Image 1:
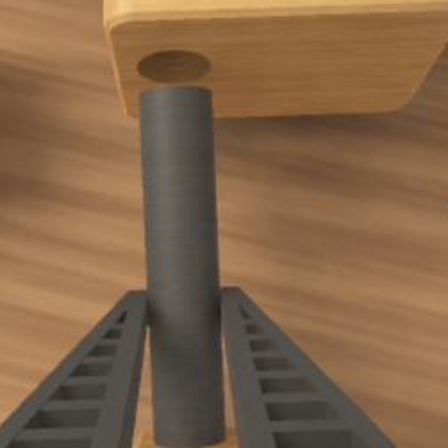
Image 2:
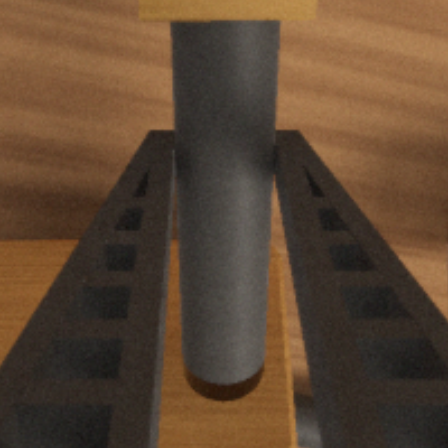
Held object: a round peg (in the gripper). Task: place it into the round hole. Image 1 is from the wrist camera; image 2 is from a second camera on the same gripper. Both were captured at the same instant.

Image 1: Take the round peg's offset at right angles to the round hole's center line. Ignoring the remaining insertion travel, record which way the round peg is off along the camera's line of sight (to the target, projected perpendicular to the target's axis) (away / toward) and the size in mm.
Toward, 1 mm
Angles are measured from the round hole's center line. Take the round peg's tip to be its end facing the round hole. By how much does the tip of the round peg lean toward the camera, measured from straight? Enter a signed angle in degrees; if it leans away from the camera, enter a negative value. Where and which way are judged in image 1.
12.3°
